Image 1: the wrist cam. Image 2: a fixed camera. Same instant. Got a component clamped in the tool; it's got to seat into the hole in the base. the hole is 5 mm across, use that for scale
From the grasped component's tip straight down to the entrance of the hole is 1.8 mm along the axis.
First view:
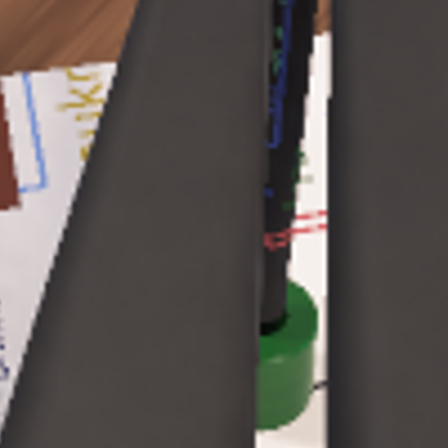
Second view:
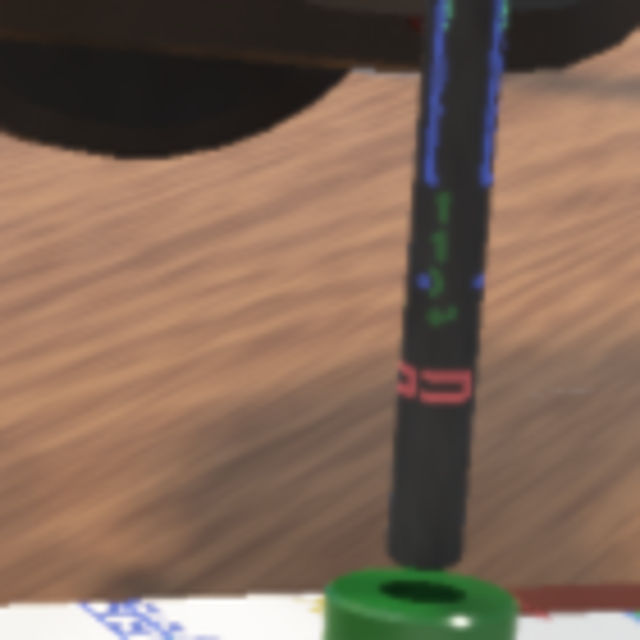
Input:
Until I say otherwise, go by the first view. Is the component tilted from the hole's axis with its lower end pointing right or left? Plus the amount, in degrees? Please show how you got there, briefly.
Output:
Lower end at (262, 307)
30 mm back along its center line: (286, 63)
If it were straight, that would be at (275, 88)
The difference has a component of 10.1 px right
At about 11.57 px/mm, that's 10.1 / 11.57 = 0.9 mm
Its top leans asin(0.9 / 30) = 2° that way, so its lower end points left
Answer: 2° left

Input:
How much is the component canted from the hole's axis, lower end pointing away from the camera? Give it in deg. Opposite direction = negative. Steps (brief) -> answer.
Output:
If it were straight, the component would be seen about 38° from end-on
It's seen about 44° from end-on
Its top leans 44 - 38 = 6° farther from the camera, so its lower end points closer to the camera
Answer: -6

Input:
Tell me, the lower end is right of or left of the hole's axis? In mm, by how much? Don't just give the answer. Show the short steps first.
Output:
Lower end at (262, 307), hole at (262, 314)
Gap along the axis ≈ 1.8 mm
Pushed straight in, it lands at (261, 318)
Its miss has a component of 0.0 px left
Scale that way ≈ 10.33 px/mm
Offset = 0.0 / 10.33 = 0.0 mm
Answer: 0.0 mm
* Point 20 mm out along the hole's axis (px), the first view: (270, 176)
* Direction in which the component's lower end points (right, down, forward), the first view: [-0.07, 0.83, 0.56]
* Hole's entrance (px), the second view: (422, 592)
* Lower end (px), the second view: (423, 559)
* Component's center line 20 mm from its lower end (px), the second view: (450, 213)
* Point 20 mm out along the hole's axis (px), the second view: (452, 238)
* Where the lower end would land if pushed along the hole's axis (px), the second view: (421, 589)

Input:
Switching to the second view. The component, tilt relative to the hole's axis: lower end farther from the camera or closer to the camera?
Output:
Farther

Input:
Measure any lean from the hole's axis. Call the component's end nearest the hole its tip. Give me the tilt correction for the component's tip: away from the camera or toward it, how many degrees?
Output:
Toward the camera, 7°
